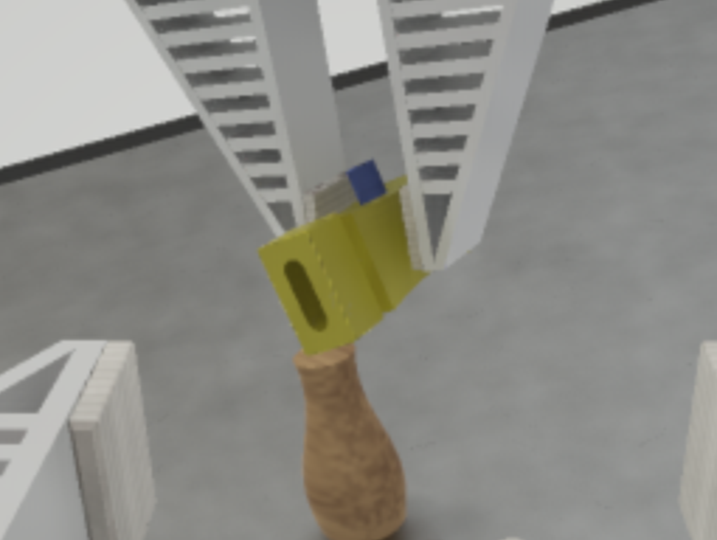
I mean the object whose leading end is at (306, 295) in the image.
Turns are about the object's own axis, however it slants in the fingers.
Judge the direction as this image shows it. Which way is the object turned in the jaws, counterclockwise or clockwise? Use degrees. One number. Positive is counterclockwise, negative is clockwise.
16.1
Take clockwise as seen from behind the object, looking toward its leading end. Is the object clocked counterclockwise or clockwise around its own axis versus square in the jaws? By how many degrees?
Clockwise, 16.1 degrees
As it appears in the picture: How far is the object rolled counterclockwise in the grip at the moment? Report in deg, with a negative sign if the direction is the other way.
16.1
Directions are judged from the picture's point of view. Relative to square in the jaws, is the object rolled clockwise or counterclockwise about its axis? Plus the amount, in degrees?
Counterclockwise, 16.1 degrees
